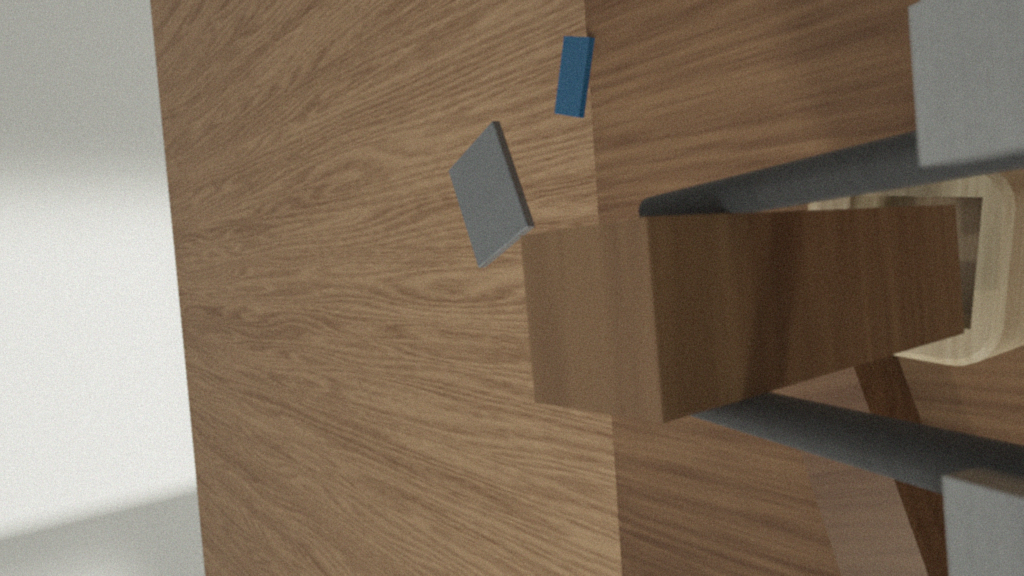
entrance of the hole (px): [907, 258]
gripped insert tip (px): [893, 272]
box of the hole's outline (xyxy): [842, 195, 983, 329]
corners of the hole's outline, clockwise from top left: [850, 195], [983, 196], [970, 329], [842, 311]
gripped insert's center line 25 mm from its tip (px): [839, 280]
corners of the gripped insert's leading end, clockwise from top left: [831, 218], [955, 204], [964, 333], [839, 331]
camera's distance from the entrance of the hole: 21.1 cm
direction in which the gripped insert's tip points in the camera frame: [0.80, -0.09, 0.59]
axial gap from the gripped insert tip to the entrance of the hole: 15.0 mm
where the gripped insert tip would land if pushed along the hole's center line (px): [921, 267]
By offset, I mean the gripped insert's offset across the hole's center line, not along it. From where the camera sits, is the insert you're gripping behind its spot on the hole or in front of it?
In front
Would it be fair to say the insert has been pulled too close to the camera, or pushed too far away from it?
pulled
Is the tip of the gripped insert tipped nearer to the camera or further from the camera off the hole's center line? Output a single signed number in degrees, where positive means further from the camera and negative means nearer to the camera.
0
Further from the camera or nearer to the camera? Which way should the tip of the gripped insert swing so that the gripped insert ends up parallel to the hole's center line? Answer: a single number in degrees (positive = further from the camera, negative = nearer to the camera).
0
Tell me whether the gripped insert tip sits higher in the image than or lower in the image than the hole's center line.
lower
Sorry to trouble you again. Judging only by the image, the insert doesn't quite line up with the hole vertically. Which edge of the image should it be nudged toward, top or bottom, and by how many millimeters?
Top, 2.9 mm
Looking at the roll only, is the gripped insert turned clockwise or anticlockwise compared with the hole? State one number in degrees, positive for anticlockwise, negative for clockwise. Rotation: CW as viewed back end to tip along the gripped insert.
+8
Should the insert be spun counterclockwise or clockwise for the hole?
Clockwise
